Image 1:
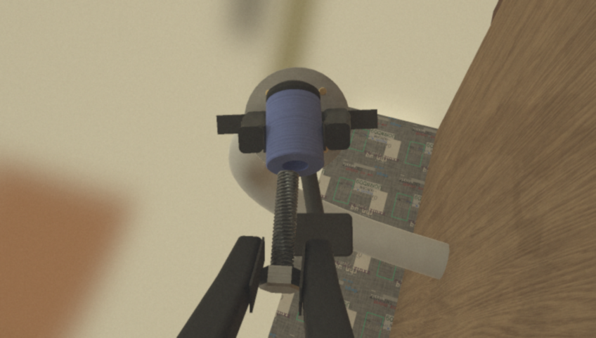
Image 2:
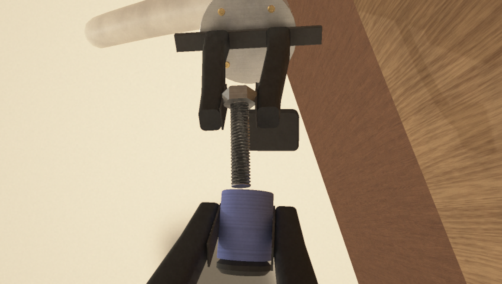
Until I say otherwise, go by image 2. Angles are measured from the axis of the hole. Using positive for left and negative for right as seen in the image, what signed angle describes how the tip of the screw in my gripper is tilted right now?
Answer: -4.5°
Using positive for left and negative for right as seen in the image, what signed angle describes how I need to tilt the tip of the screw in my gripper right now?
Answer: 4.5°
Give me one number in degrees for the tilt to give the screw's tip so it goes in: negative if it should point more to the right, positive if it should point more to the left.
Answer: +4.5°
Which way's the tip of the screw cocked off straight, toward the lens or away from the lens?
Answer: Toward
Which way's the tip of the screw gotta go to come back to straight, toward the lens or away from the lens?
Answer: Away
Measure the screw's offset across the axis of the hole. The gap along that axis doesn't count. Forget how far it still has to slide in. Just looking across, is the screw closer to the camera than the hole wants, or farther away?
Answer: closer
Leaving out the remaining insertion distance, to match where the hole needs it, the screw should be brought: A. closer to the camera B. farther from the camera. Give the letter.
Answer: B
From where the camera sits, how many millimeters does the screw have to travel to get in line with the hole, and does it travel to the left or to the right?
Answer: 2.8 mm, to the right
